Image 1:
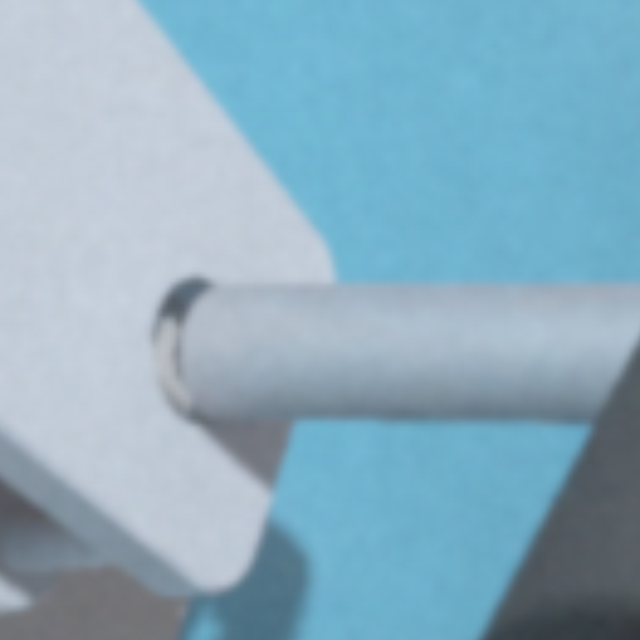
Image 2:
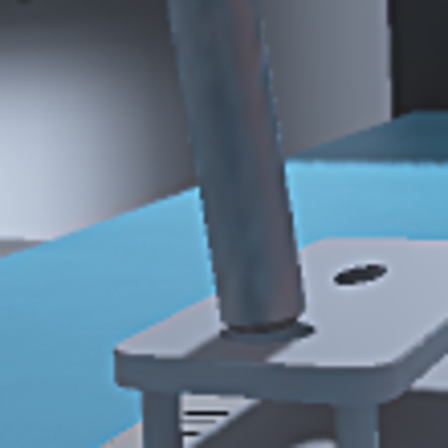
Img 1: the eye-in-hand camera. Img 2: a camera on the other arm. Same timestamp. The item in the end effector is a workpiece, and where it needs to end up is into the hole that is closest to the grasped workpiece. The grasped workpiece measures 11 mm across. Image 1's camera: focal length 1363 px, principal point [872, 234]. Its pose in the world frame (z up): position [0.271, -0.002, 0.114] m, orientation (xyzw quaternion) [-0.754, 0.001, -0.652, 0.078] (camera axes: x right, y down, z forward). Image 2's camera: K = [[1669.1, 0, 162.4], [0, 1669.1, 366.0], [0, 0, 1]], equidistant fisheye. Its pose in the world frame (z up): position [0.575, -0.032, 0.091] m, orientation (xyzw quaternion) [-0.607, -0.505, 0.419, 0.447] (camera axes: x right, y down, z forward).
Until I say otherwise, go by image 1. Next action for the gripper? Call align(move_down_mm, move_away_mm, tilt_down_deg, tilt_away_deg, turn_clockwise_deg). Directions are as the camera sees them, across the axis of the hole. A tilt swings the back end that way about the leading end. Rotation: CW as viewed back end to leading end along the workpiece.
align(0.0, 0.5, -6, 1, 0)
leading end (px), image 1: [204, 351]
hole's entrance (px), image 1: [201, 351]
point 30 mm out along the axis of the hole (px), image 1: [546, 311]
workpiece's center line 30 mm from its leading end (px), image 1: [550, 353]
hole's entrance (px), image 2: [267, 331]
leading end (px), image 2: [265, 326]
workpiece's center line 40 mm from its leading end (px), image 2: [214, 12]
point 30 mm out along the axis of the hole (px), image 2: [256, 94]
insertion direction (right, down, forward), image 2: [0.06, 0.97, 0.25]
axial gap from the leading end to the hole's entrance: 0.6 mm
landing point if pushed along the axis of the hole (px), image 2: [266, 330]
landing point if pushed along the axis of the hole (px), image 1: [198, 351]
